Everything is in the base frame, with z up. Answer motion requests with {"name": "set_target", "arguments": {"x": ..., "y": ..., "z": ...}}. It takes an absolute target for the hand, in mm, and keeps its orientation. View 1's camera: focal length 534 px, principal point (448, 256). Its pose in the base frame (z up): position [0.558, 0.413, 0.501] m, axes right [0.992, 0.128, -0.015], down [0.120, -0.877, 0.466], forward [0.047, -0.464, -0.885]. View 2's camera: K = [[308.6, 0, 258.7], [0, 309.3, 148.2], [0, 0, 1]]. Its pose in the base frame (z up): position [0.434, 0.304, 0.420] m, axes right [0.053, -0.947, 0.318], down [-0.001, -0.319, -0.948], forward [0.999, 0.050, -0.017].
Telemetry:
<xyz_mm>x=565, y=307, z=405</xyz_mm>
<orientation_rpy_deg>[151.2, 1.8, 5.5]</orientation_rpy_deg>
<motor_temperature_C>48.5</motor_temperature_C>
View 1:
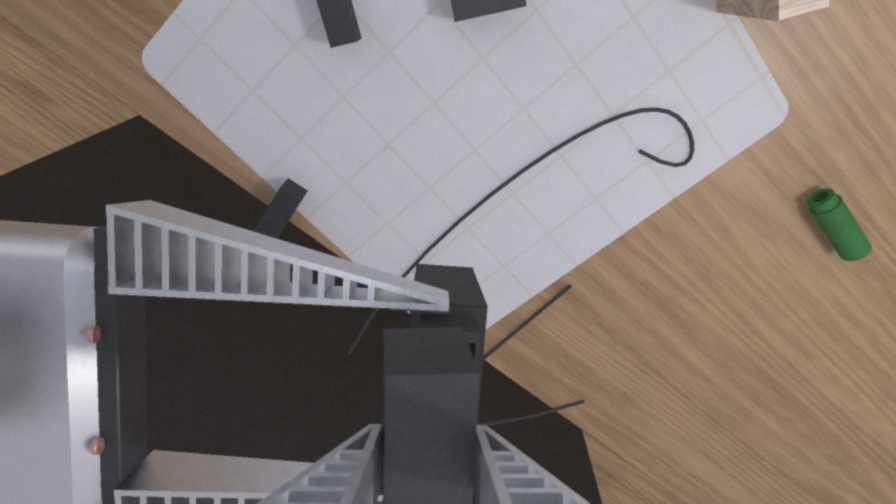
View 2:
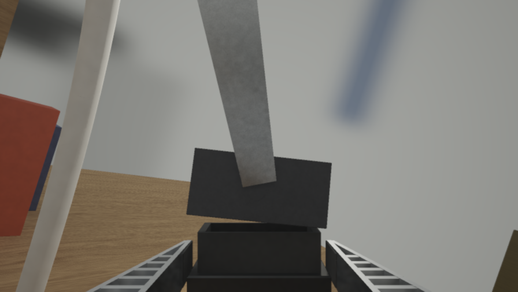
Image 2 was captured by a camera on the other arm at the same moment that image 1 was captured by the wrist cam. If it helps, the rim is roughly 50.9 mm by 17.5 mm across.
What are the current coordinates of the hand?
x=565, y=307, z=405

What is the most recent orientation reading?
[151.2, 1.8, 5.5]
